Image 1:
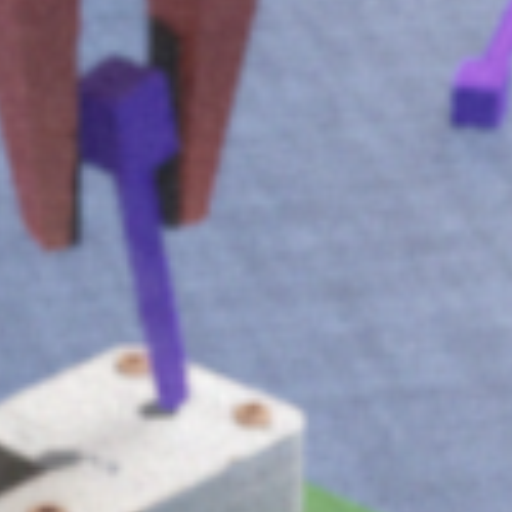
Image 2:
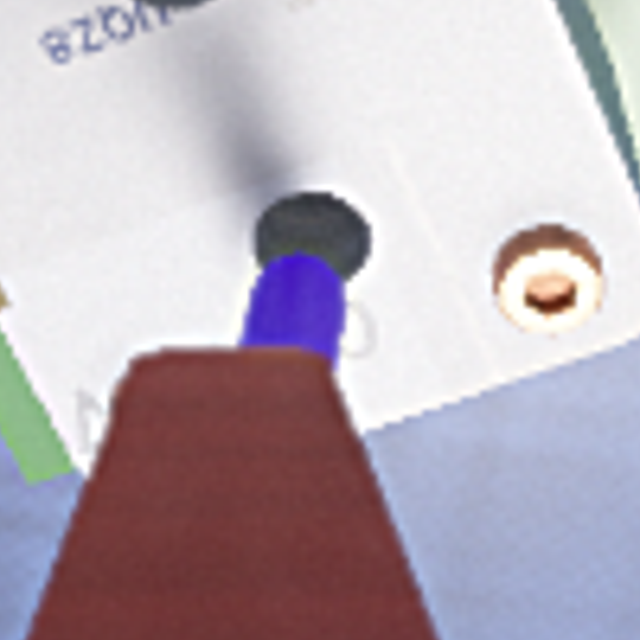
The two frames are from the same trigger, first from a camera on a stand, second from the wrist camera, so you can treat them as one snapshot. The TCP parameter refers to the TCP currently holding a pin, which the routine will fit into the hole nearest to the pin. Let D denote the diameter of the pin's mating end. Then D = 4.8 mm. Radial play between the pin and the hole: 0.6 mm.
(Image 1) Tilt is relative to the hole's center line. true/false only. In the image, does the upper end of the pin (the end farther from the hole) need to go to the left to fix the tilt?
false
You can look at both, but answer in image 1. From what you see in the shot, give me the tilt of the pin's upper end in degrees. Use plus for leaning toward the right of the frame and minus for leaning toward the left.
-8°
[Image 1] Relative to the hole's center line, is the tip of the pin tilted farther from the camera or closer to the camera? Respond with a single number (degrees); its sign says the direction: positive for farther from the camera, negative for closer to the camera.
12
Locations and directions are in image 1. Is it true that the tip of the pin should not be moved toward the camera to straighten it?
No
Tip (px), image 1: (175, 406)
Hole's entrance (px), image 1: (158, 410)
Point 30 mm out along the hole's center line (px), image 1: (156, 190)
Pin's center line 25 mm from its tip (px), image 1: (146, 248)
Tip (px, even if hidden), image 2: (303, 283)
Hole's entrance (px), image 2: (312, 242)
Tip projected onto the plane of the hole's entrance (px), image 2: (303, 280)
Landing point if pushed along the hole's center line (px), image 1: (175, 408)
